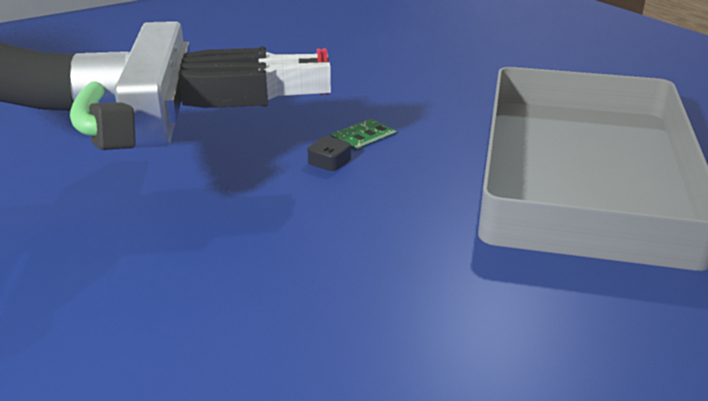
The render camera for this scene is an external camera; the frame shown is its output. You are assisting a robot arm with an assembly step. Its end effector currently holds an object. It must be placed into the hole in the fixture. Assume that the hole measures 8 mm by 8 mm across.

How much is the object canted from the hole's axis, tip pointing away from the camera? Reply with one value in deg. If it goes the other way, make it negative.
-5
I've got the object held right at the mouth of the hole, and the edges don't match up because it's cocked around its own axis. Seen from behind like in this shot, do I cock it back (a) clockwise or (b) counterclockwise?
a
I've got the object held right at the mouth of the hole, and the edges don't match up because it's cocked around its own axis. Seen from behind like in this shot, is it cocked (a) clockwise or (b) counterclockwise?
b
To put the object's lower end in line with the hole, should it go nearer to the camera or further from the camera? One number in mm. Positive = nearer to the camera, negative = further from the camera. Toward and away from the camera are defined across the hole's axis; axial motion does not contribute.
2.1
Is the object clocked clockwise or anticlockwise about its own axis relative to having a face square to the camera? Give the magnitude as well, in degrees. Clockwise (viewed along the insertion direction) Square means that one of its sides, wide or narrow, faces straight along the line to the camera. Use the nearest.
Can't tell exactly from this view: probably between 13° clockwise and 38° anticlockwise. A closer look or another angle would help.
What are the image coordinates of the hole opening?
(329, 149)
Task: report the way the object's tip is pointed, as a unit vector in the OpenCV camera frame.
[0.03, 0.89, 0.46]
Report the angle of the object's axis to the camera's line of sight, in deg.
71°
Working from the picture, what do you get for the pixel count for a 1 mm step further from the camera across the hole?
0.5
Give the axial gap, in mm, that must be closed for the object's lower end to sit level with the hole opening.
51.8 mm
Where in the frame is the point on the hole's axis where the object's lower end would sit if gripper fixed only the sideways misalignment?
(327, 94)
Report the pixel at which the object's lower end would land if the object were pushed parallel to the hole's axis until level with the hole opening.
(325, 148)
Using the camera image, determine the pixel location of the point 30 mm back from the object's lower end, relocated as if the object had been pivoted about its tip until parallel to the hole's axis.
(323, 59)
